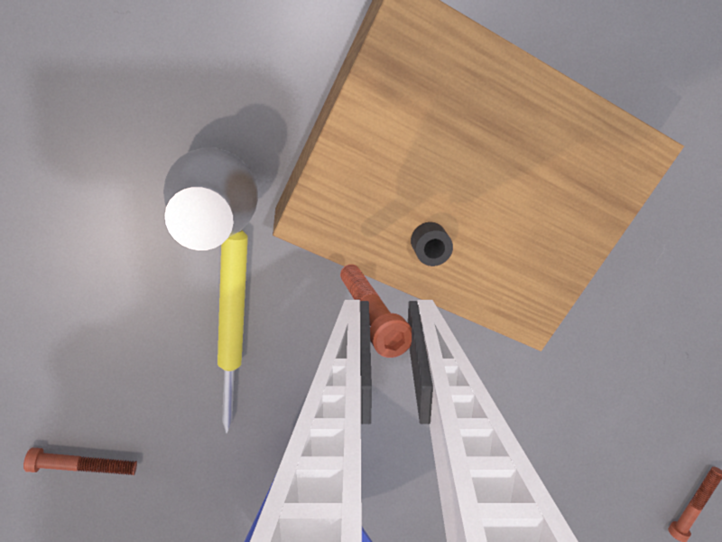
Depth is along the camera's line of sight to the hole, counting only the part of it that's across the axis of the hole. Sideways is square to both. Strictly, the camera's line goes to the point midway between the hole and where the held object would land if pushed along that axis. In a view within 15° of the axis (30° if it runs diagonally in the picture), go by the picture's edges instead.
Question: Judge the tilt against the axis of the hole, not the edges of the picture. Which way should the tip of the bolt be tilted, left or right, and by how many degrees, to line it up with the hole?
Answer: Right, 9 degrees
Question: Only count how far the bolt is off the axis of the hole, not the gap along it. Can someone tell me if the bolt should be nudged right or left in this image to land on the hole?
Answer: It should be nudged right.
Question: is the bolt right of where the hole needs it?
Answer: no
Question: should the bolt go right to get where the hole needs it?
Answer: yes
